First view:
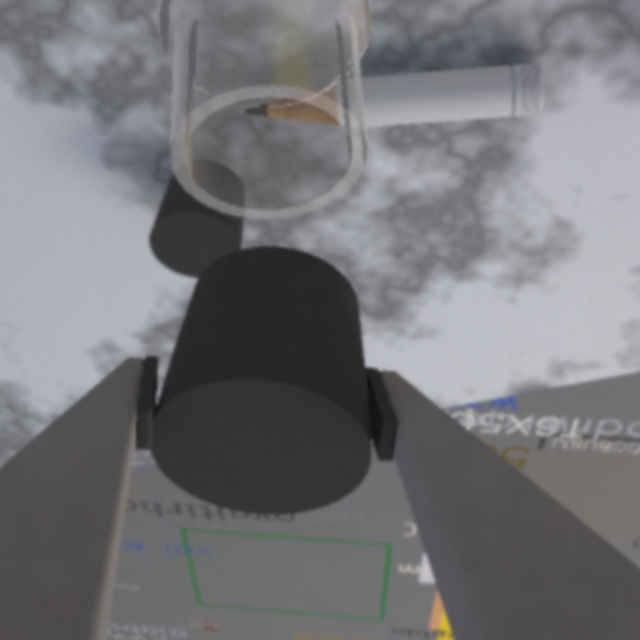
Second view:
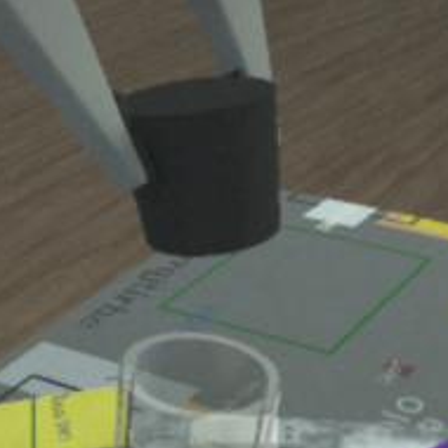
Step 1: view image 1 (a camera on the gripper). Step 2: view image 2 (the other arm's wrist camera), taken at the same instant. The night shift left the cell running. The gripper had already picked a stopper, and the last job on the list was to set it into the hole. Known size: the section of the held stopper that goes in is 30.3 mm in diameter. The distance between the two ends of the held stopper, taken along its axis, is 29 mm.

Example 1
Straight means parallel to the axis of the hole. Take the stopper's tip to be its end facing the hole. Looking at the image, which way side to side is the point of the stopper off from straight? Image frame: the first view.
Right
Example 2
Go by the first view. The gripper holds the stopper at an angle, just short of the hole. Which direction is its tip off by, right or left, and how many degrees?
Right, 6 degrees
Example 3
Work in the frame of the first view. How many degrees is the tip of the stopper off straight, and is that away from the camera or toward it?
13°, away from the camera
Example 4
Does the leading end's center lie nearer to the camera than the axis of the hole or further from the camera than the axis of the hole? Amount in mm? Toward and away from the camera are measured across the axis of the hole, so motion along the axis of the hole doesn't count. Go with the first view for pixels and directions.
1.5 mm nearer
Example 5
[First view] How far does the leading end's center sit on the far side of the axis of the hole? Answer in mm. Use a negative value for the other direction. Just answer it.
-1.5
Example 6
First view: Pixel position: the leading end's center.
[274, 309]
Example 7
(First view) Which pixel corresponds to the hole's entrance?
[268, 157]
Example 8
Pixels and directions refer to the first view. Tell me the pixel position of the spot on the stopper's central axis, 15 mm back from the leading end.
[267, 377]
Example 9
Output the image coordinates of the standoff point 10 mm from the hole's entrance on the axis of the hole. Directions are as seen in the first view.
[270, 200]
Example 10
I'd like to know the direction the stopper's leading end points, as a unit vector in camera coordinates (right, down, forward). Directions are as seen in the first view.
[0.10, -0.72, 0.69]
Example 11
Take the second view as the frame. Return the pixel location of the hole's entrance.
[200, 373]
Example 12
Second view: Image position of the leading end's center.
[213, 230]
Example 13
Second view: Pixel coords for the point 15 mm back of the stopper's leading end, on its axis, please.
[203, 162]
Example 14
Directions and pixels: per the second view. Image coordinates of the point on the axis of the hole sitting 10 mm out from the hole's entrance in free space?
[205, 334]
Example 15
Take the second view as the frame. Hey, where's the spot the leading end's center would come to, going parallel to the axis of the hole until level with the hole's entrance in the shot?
[195, 369]
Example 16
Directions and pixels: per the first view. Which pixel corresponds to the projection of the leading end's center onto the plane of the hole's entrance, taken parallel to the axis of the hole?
[270, 152]
